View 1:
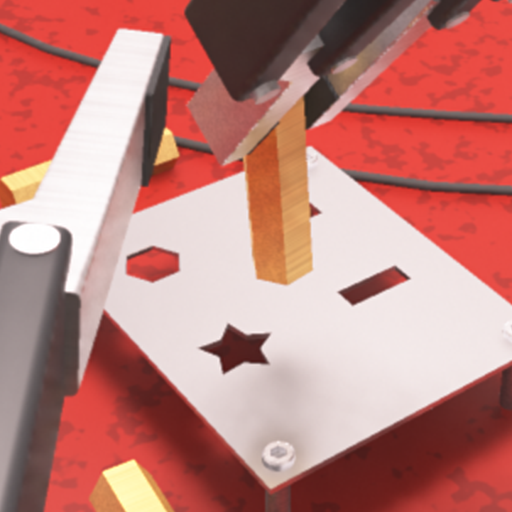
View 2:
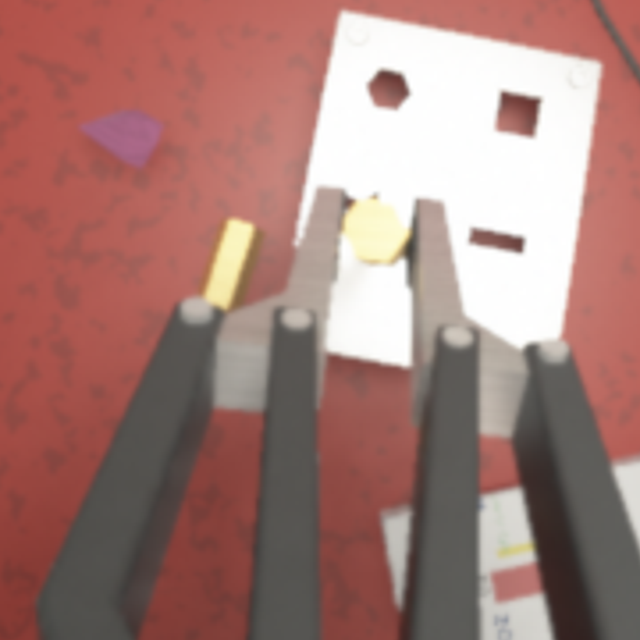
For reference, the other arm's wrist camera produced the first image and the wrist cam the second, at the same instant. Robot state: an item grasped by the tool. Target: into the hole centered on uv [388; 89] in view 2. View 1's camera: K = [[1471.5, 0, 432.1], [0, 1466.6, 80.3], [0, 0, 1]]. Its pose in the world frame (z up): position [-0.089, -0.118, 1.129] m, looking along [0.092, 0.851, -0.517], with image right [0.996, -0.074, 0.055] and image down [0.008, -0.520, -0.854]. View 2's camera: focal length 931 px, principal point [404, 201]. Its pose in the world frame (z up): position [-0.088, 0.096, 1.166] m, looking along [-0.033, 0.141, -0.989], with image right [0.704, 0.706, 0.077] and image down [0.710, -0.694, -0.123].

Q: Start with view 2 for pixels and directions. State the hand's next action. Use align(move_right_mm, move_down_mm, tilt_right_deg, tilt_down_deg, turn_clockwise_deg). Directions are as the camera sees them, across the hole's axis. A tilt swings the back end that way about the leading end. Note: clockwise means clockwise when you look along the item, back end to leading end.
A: align(2.5, -44.5, 6, -1, 4)
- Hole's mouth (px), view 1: [152, 263]
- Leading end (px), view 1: [282, 263]
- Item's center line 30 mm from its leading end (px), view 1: [274, 148]
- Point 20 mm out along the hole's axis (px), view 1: [148, 191]
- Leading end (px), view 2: [384, 243]
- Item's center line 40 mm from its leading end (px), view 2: [375, 232]
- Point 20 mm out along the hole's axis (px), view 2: [393, 70]
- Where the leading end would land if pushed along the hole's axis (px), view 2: [379, 251]
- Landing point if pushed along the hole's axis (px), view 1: [282, 360]
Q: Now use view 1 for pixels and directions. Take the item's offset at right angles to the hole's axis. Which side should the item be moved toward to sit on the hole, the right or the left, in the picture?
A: left
